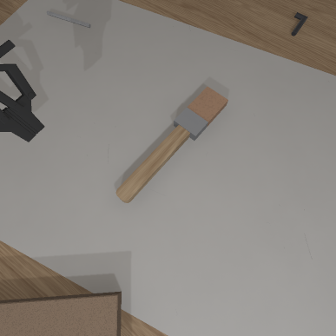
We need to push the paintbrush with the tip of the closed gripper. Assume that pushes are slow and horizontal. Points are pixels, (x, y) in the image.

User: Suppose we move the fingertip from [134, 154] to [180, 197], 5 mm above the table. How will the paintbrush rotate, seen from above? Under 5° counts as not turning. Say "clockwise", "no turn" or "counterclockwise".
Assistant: counterclockwise
